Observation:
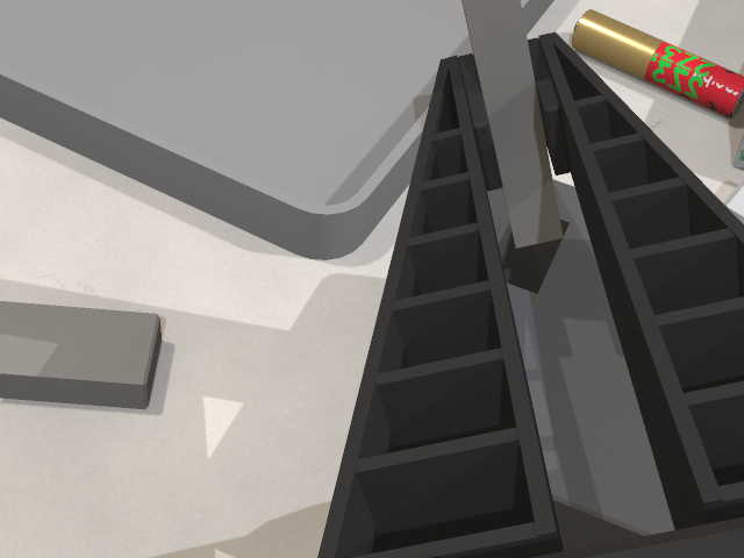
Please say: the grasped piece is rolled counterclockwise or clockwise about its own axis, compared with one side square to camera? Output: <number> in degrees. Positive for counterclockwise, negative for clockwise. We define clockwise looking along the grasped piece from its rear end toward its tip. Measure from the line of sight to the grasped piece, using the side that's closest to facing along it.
2
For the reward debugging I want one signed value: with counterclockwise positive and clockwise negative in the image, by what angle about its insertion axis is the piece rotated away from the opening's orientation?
27°
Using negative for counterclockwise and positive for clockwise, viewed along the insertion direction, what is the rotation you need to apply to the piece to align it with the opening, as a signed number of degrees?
+27°
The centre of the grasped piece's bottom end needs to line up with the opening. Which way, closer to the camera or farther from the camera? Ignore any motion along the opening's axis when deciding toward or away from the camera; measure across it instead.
Farther
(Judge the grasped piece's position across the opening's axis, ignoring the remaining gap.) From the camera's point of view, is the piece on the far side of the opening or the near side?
The near side
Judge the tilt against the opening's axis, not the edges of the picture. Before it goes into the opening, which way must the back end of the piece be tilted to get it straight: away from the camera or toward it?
The back end must be tilted 3° toward the camera.
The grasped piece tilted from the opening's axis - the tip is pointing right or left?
Right
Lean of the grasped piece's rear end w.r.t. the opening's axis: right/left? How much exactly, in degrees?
Left, 20°
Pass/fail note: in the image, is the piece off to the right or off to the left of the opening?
Off to the left
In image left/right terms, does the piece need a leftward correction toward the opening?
No
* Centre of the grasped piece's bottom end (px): [532, 214]
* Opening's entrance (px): [527, 247]
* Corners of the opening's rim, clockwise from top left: [518, 204], [569, 222], [537, 294], [483, 274]
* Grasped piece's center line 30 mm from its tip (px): [501, 58]
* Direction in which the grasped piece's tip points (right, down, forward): [0.24, 0.74, 0.63]
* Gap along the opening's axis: 12.4 mm
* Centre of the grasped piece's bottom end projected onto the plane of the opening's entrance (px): [519, 264]
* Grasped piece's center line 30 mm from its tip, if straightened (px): [568, 69]
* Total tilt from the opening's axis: 20°
